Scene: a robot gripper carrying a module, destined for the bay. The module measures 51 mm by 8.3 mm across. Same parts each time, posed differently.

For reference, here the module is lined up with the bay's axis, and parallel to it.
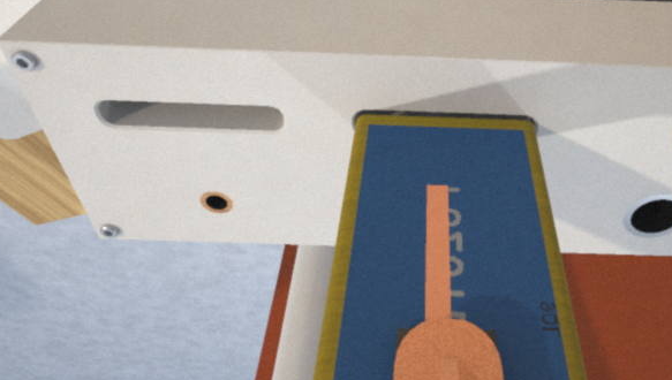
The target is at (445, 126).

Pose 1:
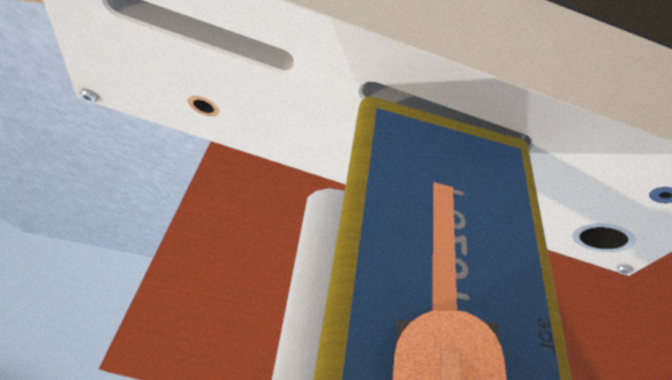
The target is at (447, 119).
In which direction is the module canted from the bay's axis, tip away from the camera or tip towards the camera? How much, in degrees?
Away, 14 degrees
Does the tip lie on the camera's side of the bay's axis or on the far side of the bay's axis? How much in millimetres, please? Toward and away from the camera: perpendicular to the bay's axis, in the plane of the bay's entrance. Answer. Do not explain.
0 mm
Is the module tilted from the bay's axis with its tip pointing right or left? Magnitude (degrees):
Left, 9 degrees
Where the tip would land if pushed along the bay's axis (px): (447, 119)
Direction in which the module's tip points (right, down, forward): [0.00, -0.64, 0.77]
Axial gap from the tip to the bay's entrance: 3 mm

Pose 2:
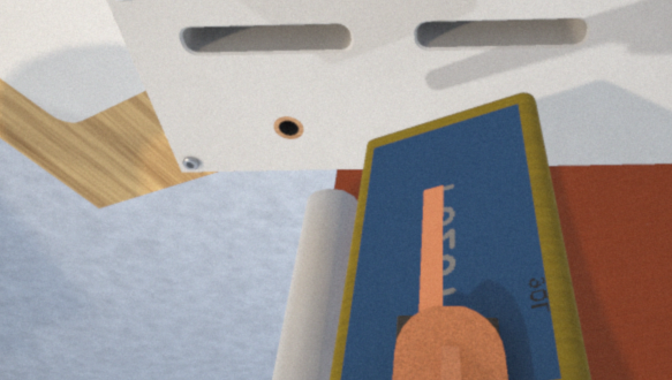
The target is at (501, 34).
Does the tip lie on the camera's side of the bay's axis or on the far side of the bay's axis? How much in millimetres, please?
Far side, 12 mm
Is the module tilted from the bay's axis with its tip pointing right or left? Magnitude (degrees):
Right, 1 degree
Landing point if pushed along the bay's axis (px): (447, 73)
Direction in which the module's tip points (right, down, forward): [0.02, -0.64, 0.76]
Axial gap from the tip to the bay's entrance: 26 mm
